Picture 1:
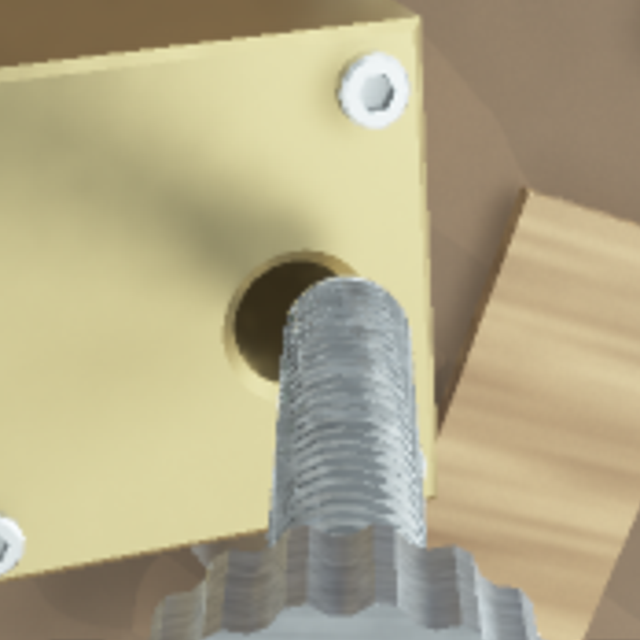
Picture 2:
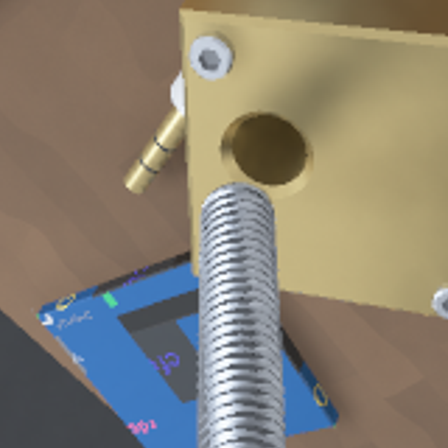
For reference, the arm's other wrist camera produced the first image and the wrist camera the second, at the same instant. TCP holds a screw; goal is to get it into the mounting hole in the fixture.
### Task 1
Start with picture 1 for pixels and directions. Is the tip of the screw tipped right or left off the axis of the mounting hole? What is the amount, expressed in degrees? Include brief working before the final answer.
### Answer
Tip at (347, 334)
50 mm back along its center line: (347, 602)
If it were straight, that would be at (553, 575)
The difference has a component of 197.9 px left
At about 13.44 px/mm, that's 197.9 / 13.44 = 14.7 mm
Its back end leans asin(14.7 / 50) = 17° that way, so its tip points right
Answer: right, 17 degrees
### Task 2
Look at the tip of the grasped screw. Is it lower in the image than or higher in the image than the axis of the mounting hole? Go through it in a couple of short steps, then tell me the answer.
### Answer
Tip at (347, 334), mounting hole at (300, 329)
Gap along the axis ≈ 10.8 mm
Pushed straight in, it lands at (314, 296)
Its miss has a component of 30.8 px toward the top of the picture
Scale that way ≈ 9.87 px/mm
Offset = 30.8 / 9.87 = 3.1 mm
Answer: higher
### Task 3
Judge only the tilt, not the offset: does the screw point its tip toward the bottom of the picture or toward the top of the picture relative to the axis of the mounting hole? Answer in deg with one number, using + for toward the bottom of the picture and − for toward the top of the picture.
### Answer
-1
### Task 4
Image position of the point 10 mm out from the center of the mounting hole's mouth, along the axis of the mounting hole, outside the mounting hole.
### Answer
(329, 365)
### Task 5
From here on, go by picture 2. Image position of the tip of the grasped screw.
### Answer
(237, 212)
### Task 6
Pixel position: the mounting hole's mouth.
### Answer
(266, 156)
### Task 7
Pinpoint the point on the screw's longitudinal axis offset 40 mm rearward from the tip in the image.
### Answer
(240, 395)
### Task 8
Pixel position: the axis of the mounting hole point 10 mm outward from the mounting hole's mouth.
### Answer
(249, 194)
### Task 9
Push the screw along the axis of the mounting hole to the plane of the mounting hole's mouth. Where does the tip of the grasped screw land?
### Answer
(256, 171)
